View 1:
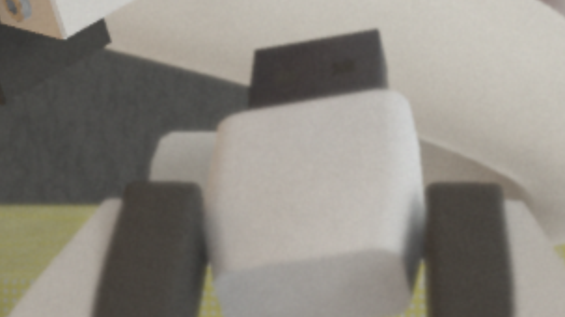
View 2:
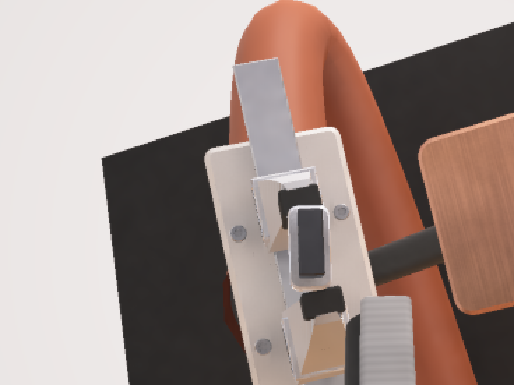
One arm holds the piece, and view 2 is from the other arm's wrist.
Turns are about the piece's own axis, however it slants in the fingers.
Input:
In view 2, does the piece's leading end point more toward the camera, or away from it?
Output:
Toward
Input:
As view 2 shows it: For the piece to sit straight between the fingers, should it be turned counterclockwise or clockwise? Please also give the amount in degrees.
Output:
Counterclockwise, 10.2 degrees
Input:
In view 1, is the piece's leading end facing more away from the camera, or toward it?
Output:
Away
